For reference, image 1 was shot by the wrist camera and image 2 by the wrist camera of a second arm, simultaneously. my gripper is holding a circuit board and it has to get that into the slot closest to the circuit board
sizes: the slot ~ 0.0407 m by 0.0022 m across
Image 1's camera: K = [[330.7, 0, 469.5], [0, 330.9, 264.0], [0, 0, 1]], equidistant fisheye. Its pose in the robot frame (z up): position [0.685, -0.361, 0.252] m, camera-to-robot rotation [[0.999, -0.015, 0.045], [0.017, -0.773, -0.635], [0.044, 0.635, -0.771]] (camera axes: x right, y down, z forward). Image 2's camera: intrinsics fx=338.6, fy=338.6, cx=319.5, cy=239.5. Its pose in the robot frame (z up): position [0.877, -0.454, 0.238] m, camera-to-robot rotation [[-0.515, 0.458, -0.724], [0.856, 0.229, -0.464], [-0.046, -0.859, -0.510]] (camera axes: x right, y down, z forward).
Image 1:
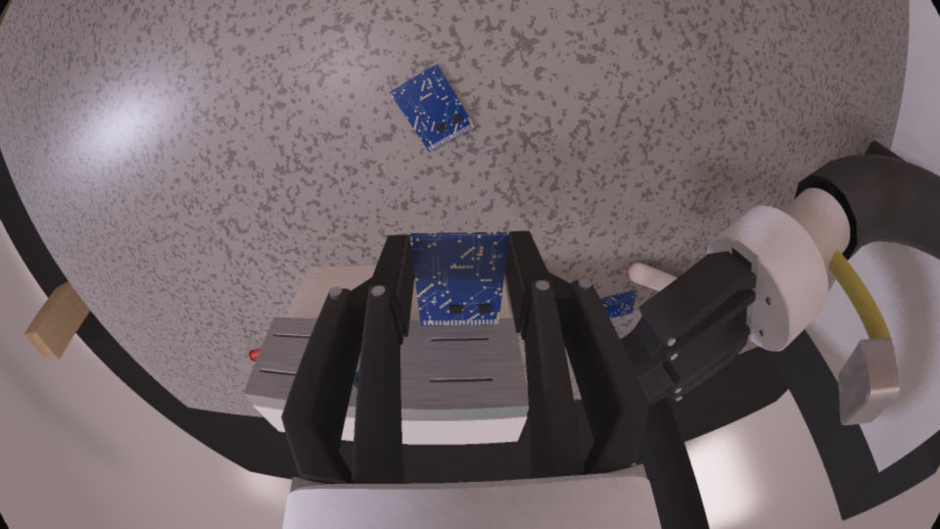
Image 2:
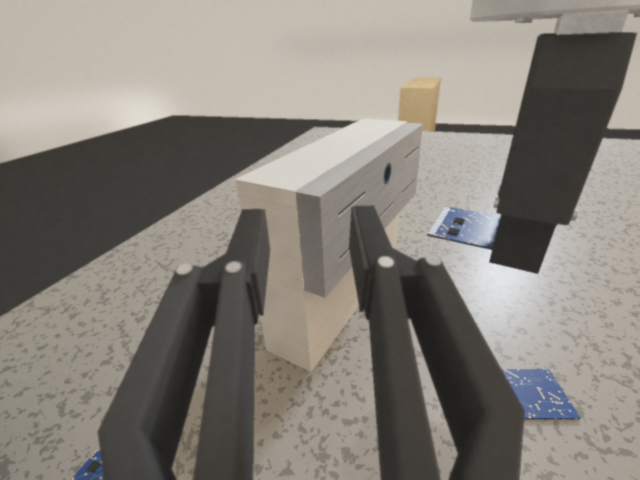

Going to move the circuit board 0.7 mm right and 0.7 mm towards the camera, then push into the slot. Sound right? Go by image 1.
Yes. It's already straight, so go ahead.
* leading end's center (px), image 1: (459,324)
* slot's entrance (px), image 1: (461,380)
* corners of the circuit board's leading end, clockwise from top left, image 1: (421,323), (498,322), (498,324), (421,325)
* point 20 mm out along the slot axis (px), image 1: (461,363)
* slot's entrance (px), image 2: (353,202)
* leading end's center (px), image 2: (436,219)
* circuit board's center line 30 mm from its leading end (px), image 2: (490,230)
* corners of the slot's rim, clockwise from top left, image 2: (338,213), (365,190), (365,193), (338,216)
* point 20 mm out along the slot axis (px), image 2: (380,208)
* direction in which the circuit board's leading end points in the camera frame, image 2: [-0.86, -0.23, 0.46]
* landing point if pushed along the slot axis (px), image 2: (353,203)
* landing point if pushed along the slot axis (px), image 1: (460,379)
